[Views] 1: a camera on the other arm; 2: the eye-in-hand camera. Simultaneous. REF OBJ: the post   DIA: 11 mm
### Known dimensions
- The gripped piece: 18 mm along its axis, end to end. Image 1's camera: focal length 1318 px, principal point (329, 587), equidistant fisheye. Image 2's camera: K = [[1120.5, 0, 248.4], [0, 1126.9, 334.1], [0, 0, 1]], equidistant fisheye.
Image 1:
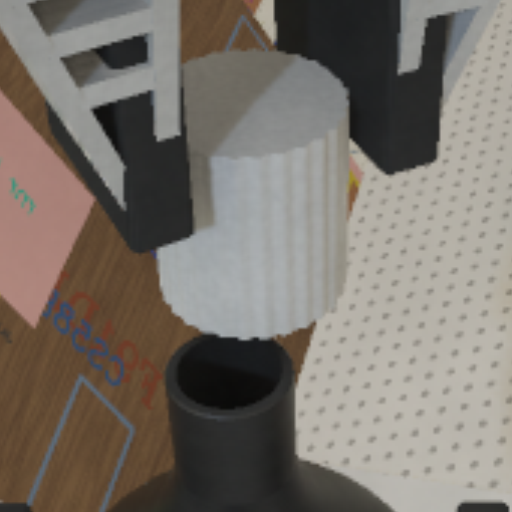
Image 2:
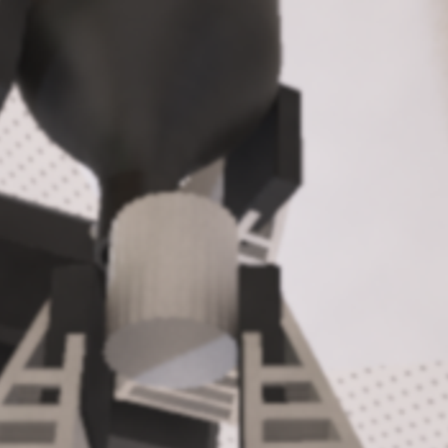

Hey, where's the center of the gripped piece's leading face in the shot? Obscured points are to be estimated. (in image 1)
(253, 276)
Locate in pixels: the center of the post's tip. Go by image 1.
(229, 370)
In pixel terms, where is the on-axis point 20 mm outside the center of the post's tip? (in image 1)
(215, 176)
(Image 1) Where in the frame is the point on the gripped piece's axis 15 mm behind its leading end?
(246, 135)
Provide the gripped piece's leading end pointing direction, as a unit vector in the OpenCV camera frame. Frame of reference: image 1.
[0.00, 0.59, 0.80]
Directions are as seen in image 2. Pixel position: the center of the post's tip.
(134, 257)
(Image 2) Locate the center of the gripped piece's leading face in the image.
(175, 233)
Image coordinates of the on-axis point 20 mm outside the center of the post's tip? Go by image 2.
(127, 385)
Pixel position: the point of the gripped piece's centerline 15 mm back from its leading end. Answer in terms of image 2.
(172, 330)
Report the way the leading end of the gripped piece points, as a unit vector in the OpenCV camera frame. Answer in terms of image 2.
[-0.01, -0.84, 0.55]
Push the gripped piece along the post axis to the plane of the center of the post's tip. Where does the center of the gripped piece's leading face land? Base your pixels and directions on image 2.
(175, 220)
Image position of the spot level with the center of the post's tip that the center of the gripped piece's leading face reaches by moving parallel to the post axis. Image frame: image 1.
(254, 294)
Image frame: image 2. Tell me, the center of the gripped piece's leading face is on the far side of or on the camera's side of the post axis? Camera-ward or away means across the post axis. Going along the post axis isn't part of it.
camera's side
